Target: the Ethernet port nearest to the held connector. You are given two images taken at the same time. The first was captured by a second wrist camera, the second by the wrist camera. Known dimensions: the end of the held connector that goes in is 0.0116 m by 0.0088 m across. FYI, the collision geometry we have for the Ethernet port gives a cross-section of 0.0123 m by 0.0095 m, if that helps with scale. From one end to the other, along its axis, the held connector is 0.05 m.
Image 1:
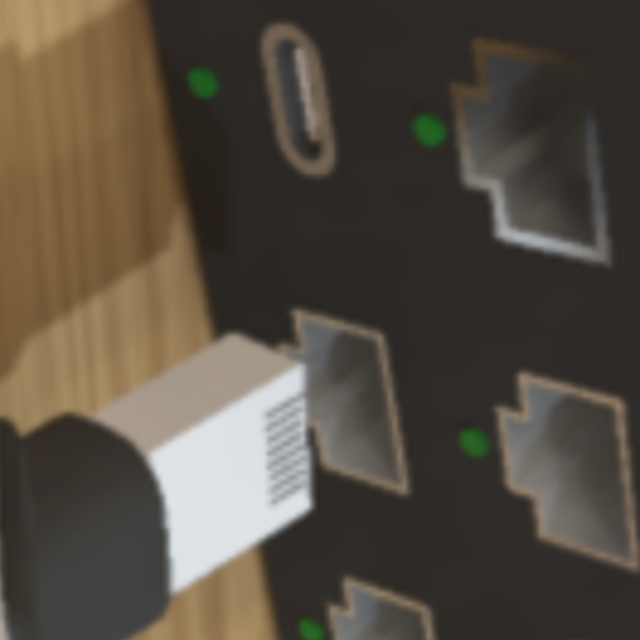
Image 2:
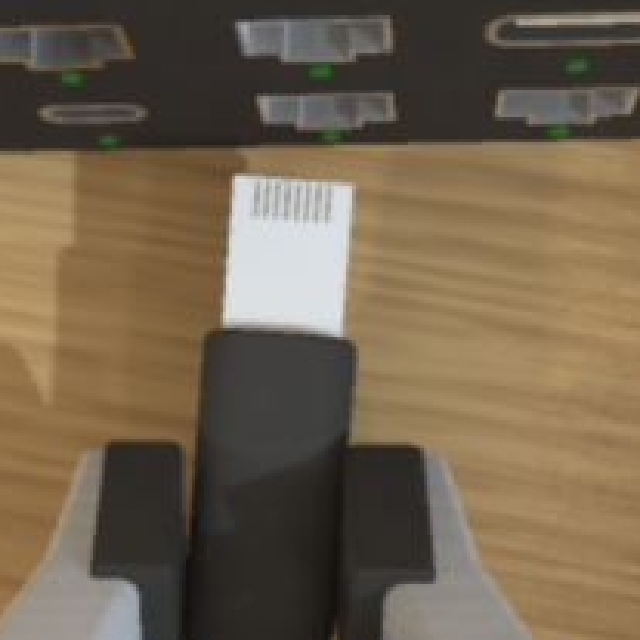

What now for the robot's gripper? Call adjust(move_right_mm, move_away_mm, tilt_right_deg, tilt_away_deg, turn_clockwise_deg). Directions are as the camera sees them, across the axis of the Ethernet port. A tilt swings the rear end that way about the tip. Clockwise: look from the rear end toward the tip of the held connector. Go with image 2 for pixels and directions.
adjust(3.2, 0.0, 4, -3, -5)
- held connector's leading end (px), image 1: (274, 419)
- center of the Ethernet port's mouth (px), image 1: (351, 402)
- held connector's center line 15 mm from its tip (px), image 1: (114, 515)
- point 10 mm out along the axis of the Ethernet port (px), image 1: (256, 474)
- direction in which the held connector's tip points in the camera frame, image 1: [0.78, -0.49, 0.39]
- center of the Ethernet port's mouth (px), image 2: (326, 108)
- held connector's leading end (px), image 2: (293, 186)
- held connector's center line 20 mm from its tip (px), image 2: (276, 389)
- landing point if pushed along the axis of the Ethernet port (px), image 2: (294, 108)
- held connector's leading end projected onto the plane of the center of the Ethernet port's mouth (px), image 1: (347, 364)
